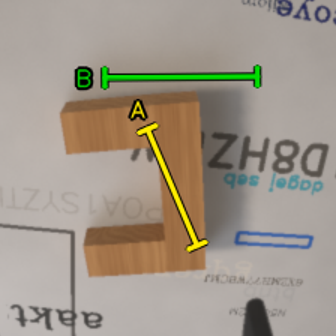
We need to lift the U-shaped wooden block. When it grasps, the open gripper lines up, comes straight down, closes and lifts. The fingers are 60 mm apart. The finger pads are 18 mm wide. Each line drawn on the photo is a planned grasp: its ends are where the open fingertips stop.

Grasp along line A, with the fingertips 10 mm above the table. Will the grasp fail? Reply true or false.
true
